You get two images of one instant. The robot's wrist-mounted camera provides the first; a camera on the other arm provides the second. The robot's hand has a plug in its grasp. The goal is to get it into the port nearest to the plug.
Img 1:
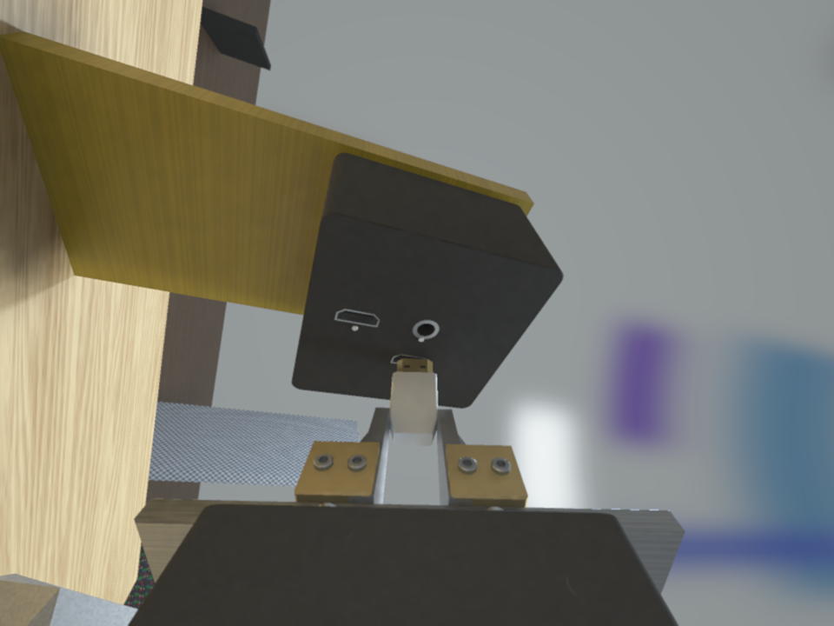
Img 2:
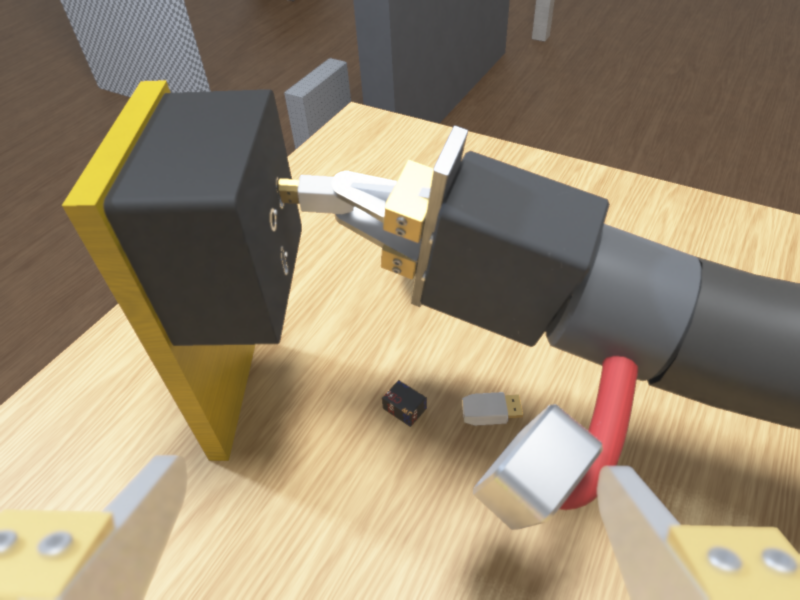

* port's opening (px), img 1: [410, 360]
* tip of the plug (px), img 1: [415, 362]
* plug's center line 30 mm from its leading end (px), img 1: [413, 429]
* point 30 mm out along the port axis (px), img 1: [417, 428]
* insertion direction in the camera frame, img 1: [-0.09, -0.67, 0.74]
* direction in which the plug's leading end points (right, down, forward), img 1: [0.01, -0.65, 0.76]
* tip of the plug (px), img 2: [280, 192]
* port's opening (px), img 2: [279, 194]
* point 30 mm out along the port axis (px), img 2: [344, 192]
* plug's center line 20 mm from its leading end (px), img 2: [324, 195]
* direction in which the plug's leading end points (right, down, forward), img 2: [-1.00, -0.06, -0.04]
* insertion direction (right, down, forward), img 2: [-1.00, 0.02, 0.04]
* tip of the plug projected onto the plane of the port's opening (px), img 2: [278, 192]
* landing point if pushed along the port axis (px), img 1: [414, 360]
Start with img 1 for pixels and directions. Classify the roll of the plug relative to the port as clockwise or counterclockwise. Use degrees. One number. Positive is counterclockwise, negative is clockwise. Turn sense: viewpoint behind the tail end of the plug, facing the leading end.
18
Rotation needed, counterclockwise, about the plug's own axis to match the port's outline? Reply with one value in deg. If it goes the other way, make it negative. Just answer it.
-18
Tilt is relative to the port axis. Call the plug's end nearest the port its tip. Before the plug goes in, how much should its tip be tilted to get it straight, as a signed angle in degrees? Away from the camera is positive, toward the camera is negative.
-2°
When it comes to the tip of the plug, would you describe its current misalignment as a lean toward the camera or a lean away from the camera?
Away
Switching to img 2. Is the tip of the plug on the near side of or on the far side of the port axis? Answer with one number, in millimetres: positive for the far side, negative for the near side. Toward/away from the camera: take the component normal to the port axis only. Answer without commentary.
-1
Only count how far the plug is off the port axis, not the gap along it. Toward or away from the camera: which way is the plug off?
Toward the camera
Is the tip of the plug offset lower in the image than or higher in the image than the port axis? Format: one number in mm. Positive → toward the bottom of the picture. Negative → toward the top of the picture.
-1
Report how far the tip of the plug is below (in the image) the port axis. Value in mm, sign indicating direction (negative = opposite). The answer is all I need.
-1
